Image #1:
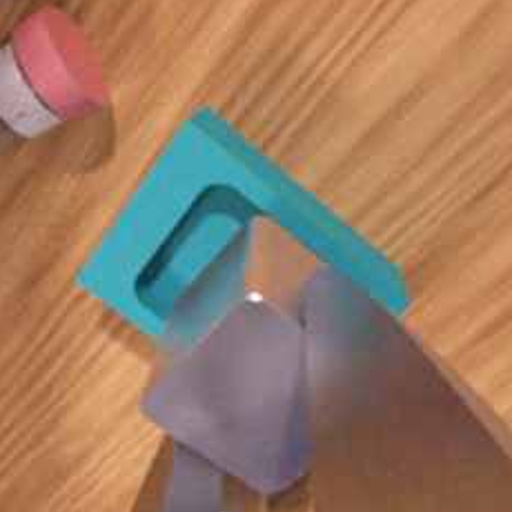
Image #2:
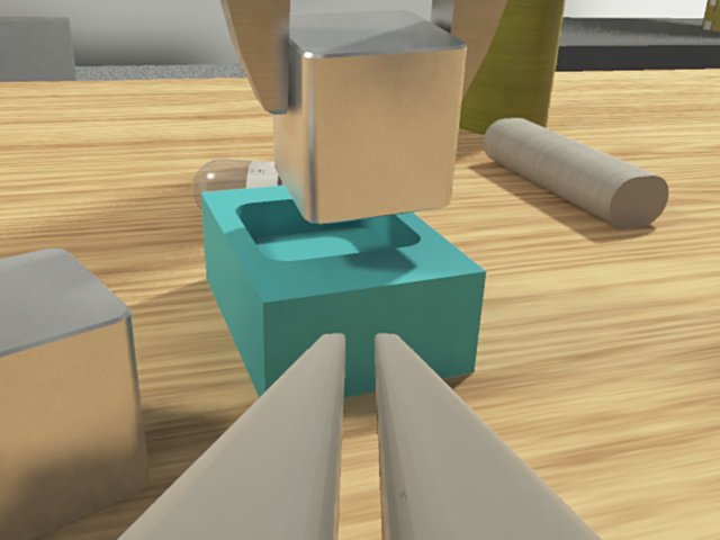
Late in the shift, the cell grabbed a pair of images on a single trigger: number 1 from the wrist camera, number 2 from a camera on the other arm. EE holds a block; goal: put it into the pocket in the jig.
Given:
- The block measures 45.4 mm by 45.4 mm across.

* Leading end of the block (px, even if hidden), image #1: [267, 308]
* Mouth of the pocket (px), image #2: [324, 223]
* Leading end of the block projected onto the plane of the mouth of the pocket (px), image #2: [357, 232]
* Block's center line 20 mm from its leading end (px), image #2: [361, 123]
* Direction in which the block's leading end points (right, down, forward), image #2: [-0.03, 0.85, 0.52]
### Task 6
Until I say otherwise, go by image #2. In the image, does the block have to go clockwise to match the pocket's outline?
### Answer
No.
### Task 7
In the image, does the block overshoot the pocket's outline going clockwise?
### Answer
Yes.
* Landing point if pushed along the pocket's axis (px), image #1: [270, 288]
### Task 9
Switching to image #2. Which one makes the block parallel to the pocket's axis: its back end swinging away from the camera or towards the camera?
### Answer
Away
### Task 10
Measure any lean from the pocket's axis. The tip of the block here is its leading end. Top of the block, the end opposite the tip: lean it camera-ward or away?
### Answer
Away
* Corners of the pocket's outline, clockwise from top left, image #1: [215, 171], [343, 276], [244, 380], [124, 292]
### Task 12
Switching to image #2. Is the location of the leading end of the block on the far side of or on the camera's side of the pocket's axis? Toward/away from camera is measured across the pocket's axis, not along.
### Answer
Camera's side
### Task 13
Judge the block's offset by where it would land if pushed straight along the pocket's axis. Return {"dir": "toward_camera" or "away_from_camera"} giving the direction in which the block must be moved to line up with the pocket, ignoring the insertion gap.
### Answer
{"dir": "away_from_camera"}
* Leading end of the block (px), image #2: [359, 184]
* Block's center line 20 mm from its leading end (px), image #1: [265, 344]
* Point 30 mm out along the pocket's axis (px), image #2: [326, 133]
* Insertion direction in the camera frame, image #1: [0.10, -0.46, 0.88]
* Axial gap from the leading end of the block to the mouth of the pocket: 16 mm
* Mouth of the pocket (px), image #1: [231, 284]
